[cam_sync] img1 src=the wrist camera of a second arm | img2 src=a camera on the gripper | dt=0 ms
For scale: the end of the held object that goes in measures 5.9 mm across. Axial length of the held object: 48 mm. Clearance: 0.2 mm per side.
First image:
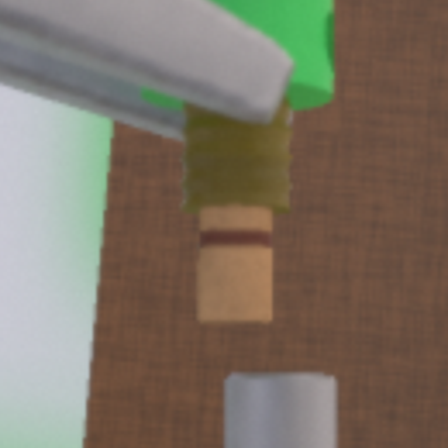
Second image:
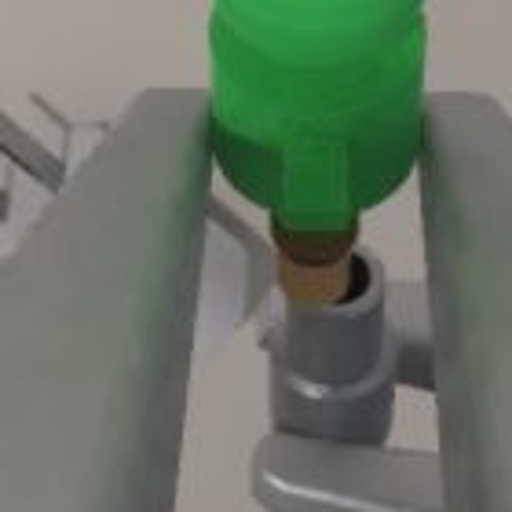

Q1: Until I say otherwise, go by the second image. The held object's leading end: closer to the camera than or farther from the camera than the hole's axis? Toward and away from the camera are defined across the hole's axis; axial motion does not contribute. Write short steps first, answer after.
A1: The second image: tip at x=313, y=281, hole at x=335, y=275
The first image: tip at x=235, y=322, hole at x=280, y=375
Let g be the gap along the axis, d the offset away from the second image's camera, and s the offset to the right in the second image
s ≈ -1.9 mm
In the second image it looks -0.5 mm out along the axis: 0.59 g + 0.81 d + 0.01 s = -0.5
In the first image it looks 4.2 mm out along the axis: 1.0 g + 0.03 s = 4.2
Solving: g = 4.3 mm, d = -3.7 mm
Answer: closer
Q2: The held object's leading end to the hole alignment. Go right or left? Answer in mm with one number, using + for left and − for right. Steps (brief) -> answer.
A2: Tip at x=313, y=281, hole at x=335, y=275
Gap along the axis ≈ 4.3 mm
Pushed straight in, it lands at x=313, y=310
Its miss has a component of 21.8 px left
Scale that way ≈ 11.77 px/mm
Offset = 21.8 / 11.77 = 1.9 mm
Answer: -1.9
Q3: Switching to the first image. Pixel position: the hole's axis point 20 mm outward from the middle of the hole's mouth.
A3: x=282, y=125
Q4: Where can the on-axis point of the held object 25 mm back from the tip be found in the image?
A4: x=237, y=17
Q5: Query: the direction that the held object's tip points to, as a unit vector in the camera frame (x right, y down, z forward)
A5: [-0.01, 0.99, -0.11]
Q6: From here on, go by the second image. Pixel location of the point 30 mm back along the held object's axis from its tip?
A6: x=317, y=34
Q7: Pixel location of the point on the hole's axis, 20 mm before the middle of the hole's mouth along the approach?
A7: x=340, y=125
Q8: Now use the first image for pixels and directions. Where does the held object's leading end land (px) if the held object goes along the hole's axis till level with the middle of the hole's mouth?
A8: x=234, y=375
